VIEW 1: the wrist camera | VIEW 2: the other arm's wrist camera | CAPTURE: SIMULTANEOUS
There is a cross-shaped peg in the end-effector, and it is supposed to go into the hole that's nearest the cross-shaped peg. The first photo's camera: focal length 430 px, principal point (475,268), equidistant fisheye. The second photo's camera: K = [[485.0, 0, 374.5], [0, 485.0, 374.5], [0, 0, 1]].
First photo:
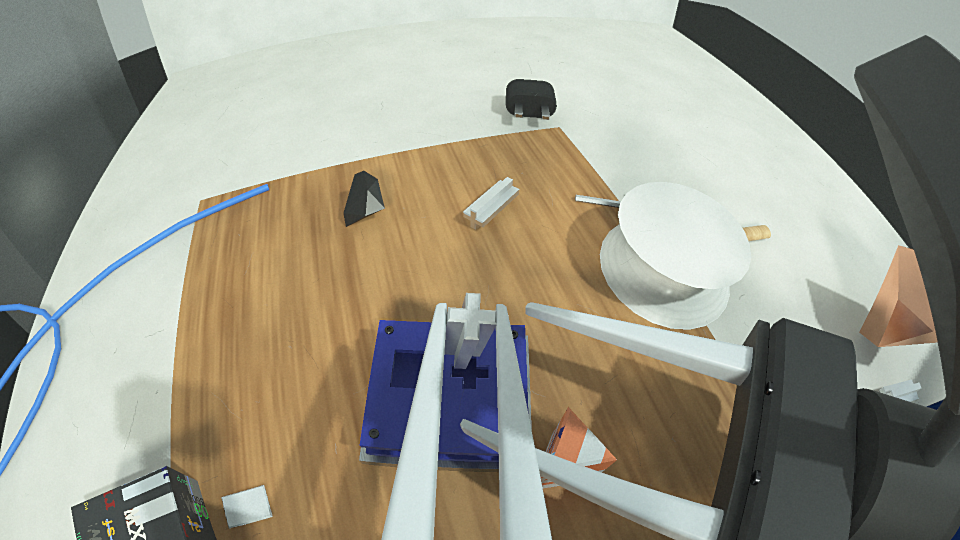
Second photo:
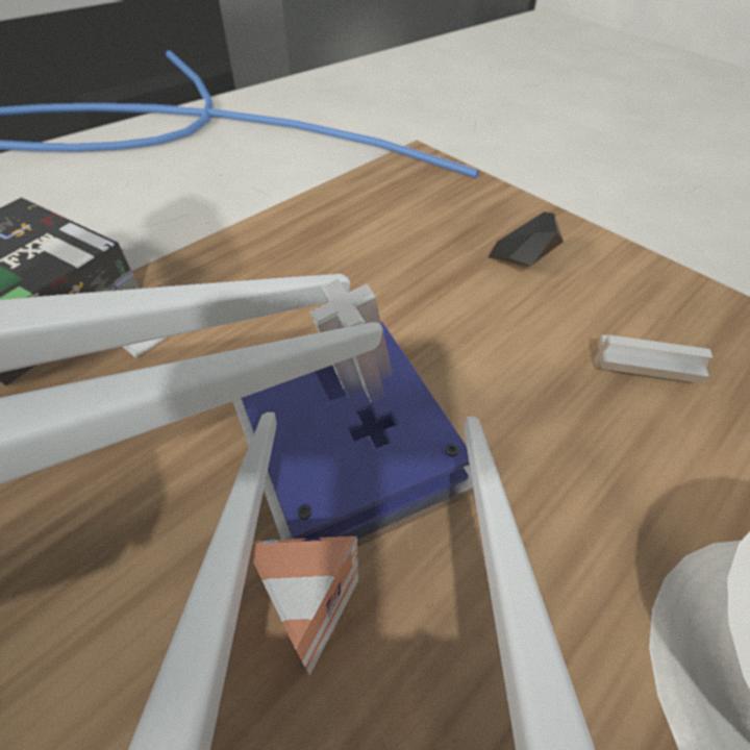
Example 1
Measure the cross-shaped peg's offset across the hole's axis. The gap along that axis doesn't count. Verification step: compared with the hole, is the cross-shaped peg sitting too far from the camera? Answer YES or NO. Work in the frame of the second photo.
YES

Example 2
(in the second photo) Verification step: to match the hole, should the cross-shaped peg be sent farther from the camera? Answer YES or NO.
NO

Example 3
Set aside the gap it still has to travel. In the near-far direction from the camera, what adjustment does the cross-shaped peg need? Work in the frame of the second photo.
Move it nearer the camera.

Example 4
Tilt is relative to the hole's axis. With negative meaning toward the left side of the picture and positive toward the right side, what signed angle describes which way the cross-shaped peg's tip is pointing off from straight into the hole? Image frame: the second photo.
+9°

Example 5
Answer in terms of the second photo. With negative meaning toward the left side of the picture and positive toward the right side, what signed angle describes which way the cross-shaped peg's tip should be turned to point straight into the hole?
-9°

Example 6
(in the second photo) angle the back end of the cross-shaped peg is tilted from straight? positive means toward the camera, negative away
+12°

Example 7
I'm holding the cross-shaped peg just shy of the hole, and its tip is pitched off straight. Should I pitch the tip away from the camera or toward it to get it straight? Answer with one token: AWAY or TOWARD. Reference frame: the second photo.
TOWARD

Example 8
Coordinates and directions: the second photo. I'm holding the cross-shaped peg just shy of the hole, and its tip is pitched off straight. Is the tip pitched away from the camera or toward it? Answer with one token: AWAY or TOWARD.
AWAY

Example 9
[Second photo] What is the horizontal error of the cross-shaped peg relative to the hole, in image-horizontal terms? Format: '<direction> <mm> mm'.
left 2.0 mm

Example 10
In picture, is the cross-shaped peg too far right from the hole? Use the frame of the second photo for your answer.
No

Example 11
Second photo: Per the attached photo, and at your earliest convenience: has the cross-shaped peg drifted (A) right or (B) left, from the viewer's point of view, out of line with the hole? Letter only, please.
B
